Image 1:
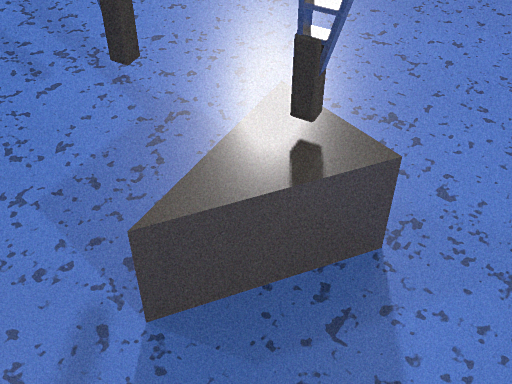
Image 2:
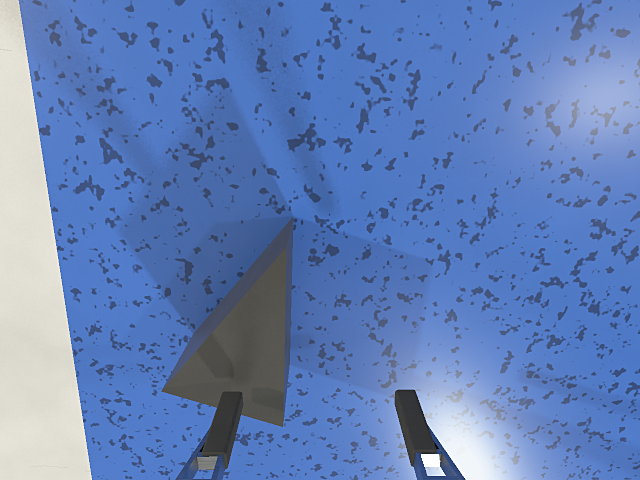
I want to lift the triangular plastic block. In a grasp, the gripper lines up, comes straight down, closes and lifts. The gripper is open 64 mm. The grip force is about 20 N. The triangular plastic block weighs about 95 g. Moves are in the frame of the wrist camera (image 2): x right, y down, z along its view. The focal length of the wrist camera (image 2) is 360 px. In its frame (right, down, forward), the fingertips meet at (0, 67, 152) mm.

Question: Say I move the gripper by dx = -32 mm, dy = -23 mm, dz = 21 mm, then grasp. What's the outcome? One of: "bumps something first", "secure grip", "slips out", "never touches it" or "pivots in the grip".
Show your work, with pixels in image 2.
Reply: Open fingertips: (186, 330) and (319, 329)
Their height above the table: 22 mm
Way in: clear.
The fingers overlap it by 22 mm from their tips.
Width at the pads: 40 mm
Once gripped, the pads press on it about 20° from head-on.
Weight: about 95 g
Center of mass: (250, 332), 4 mm horizontally from the middle of where it's gripped
The pads can hold that.
Answer: secure grip
